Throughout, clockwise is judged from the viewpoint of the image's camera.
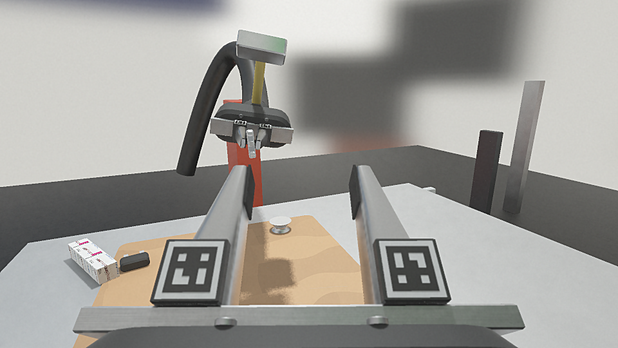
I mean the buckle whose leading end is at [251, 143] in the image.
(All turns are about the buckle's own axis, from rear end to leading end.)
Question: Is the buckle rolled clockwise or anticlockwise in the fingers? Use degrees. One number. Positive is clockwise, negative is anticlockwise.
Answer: -13
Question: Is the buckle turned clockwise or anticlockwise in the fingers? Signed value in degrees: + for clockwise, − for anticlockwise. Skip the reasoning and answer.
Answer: -13
